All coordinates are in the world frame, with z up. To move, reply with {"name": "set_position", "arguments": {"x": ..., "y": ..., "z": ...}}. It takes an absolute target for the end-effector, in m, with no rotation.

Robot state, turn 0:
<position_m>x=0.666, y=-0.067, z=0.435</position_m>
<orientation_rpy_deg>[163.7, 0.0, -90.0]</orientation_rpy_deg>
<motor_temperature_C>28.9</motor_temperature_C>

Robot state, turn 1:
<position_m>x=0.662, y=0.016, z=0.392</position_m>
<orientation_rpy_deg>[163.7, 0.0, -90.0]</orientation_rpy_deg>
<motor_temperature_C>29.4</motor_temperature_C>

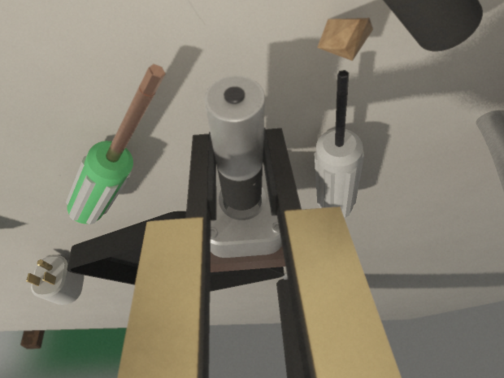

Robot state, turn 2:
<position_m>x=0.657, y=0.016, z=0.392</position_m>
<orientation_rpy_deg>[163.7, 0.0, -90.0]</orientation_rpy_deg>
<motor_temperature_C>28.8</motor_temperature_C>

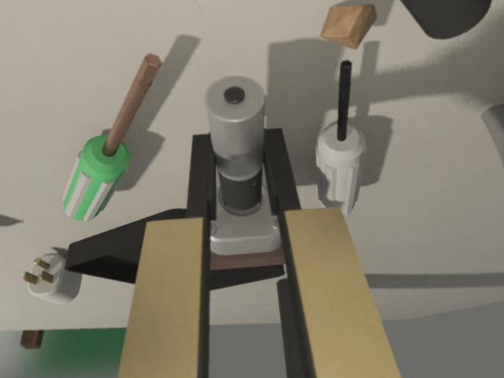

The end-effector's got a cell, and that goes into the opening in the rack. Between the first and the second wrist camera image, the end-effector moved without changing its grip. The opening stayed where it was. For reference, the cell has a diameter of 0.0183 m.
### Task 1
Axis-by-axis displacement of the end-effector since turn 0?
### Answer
x=-0.009, y=0.083, z=-0.043
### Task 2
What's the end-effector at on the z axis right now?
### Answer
0.392 m
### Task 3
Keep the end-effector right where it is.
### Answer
{"name": "set_position", "arguments": {"x": 0.657, "y": 0.016, "z": 0.392}}
